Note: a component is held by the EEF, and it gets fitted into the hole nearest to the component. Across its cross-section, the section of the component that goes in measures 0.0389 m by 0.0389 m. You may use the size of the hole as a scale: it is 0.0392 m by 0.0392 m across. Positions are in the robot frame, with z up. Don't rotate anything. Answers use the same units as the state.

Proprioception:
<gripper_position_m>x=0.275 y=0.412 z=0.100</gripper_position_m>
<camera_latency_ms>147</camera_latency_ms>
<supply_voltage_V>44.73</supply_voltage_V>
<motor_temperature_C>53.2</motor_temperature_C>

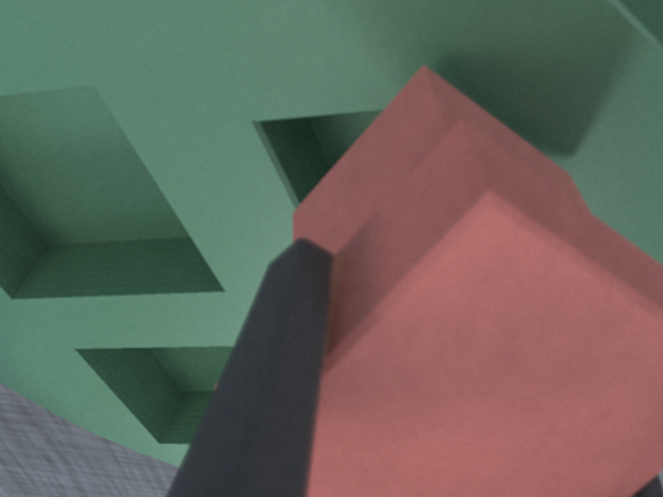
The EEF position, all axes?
x=0.275 y=0.412 z=0.100
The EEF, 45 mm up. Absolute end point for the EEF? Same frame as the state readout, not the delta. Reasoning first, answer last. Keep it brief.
Now at x=0.275 y=0.412 z=0.100
Move by x=0.000 y=0.000 z=0.045
x: 0.275 + 0.000 = 0.275
y: 0.412 + 0.000 = 0.412
z: 0.100 + 0.045 = 0.145
Answer: x=0.275 y=0.412 z=0.145
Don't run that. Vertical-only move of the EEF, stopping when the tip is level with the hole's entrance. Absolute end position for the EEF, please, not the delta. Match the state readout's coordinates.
x=0.275 y=0.412 z=0.090
